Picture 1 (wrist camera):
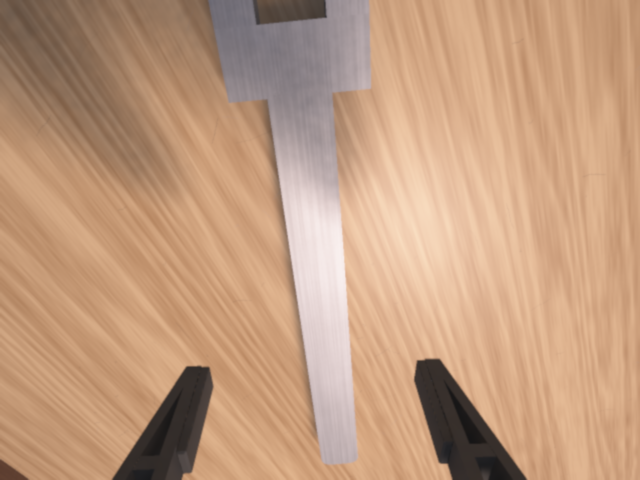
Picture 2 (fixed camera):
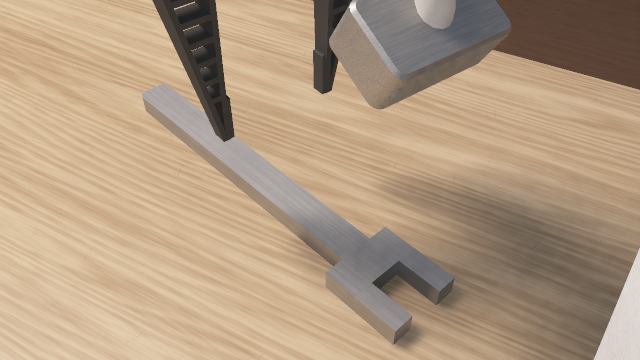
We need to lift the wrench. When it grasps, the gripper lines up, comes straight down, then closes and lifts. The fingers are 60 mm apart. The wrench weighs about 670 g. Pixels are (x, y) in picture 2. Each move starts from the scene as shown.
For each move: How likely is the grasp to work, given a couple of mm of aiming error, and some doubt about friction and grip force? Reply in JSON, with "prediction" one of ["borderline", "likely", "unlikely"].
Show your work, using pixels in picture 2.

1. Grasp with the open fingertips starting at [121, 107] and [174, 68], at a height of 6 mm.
Way in: clear.
Between the pads: nothing. They close 4 mm to the side of it.
Answer: {"prediction": "unlikely"}

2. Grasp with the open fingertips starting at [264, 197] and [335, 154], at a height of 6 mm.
Way in: a finger hits the wrench at [259, 187].
Answer: {"prediction": "unlikely"}

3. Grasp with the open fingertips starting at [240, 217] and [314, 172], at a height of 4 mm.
Way in: clear.
The fingers overlap it by 8 mm from their tips.
Width at the pads: 22 mm
Once gripped, the pads press on it head-on.
Weight: about 670 g
Center of mass: [277, 193], 1 mm horizontally from the middle of where it's gripped
The pads can hold that.
Answer: {"prediction": "likely"}

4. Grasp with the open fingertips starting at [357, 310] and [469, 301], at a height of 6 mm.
Way in: a finger hits the wrench at [356, 299].
Answer: {"prediction": "unlikely"}
